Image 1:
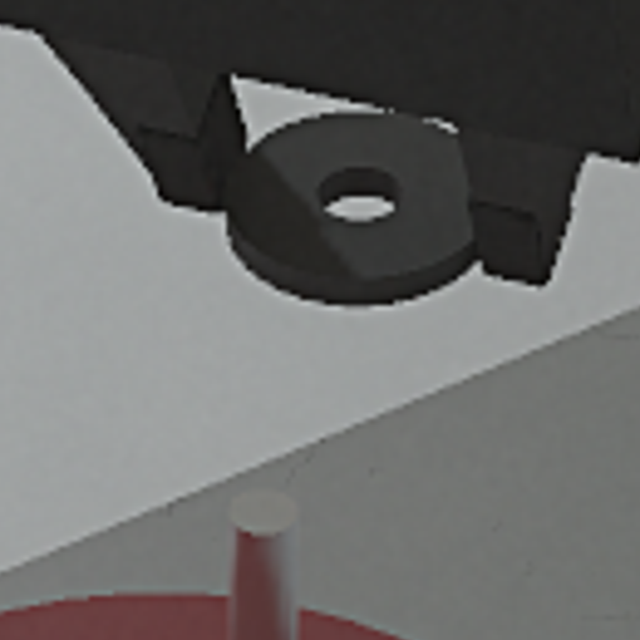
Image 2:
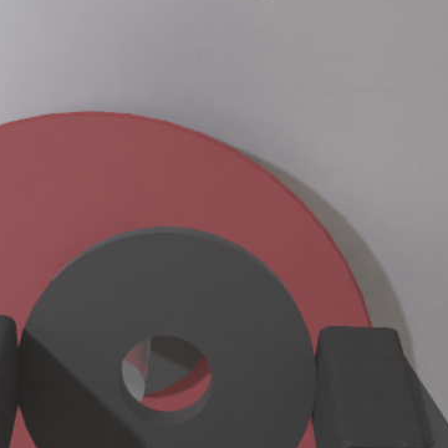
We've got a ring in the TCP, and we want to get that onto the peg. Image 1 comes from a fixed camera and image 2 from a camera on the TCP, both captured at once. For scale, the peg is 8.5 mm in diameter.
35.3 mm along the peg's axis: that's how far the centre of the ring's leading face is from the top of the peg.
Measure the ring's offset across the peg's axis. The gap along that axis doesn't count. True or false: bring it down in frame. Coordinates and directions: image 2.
True
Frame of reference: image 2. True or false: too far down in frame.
False
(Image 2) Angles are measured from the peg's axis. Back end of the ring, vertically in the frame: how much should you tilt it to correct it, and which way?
2°, up
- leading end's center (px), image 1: [360, 222]
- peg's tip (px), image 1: [263, 511]
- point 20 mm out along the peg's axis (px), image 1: [261, 379]
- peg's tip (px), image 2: [116, 386]
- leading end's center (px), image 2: [166, 368]
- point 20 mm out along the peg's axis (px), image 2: [105, 433]
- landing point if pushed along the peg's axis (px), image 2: [170, 302]
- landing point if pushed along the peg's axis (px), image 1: [358, 459]
